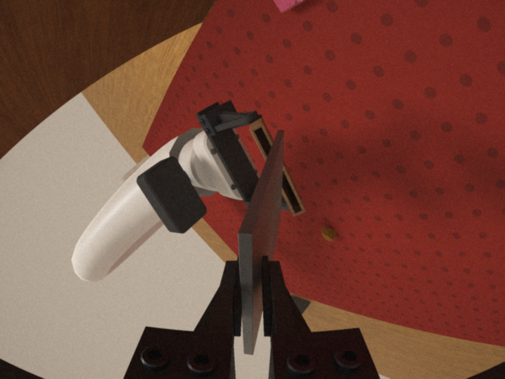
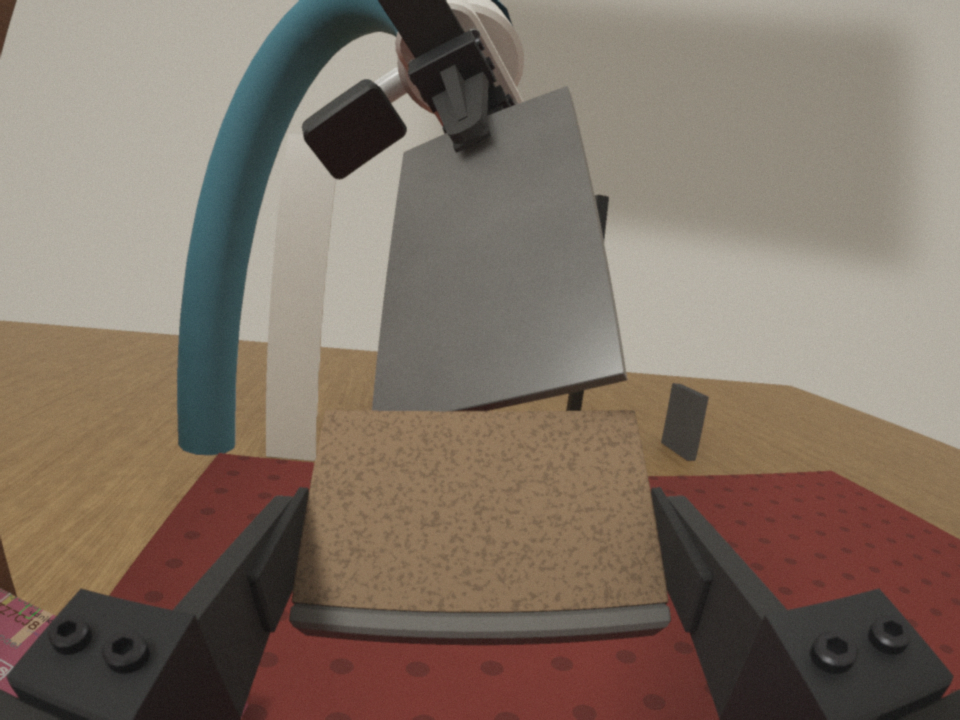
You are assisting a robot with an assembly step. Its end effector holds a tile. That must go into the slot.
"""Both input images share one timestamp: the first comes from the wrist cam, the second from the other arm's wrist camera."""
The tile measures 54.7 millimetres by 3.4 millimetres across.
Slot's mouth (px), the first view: (279, 172)
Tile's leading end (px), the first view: (279, 177)
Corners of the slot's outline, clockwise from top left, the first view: (253, 130), (261, 127), (302, 210), (295, 213)
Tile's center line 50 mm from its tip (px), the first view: (267, 228)
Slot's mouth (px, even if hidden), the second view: (480, 422)
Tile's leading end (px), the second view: (487, 407)
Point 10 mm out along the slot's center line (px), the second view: (480, 381)
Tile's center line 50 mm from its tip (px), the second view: (485, 219)
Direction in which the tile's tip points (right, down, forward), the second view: [0.00, 0.87, -0.49]
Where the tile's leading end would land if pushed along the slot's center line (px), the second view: (487, 419)
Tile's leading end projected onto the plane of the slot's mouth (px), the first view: (279, 175)

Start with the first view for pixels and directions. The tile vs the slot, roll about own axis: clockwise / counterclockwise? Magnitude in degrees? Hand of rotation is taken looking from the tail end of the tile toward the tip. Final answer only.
Clockwise, 27°

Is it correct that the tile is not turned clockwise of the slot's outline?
No

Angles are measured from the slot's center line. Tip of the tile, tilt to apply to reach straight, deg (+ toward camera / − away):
-2°

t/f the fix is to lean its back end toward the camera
true

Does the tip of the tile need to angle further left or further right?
Further left

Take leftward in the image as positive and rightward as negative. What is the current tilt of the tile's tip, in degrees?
-12°

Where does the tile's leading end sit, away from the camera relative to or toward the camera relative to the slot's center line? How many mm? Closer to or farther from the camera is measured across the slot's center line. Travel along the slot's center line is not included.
Away, 1.6 mm

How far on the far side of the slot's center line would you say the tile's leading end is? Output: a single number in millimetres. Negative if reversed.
+1.6
